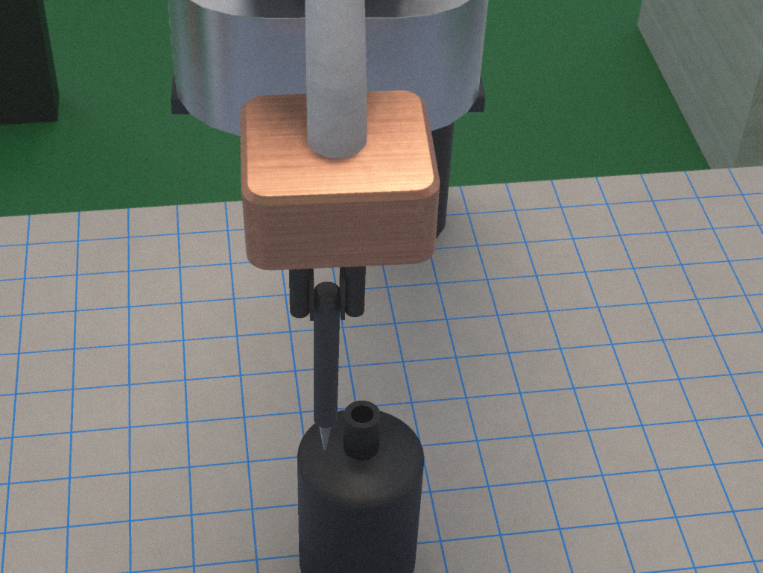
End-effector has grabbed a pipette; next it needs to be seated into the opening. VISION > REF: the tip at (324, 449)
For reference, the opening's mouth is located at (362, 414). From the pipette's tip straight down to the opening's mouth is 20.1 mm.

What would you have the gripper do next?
Tilt the pipette's top 6° further from the camera, pivoting on its tip. Shift the pipette 15 mm to the right and 36 mm further from the camera. Then slide it straight in.
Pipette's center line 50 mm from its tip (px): (325, 375)
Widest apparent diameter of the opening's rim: 23 px
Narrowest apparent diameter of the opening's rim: 17 px
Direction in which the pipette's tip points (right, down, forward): [-0.04, 0.64, 0.77]
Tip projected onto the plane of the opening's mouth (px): (324, 480)
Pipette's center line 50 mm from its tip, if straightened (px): (325, 363)
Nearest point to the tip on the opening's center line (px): (363, 382)
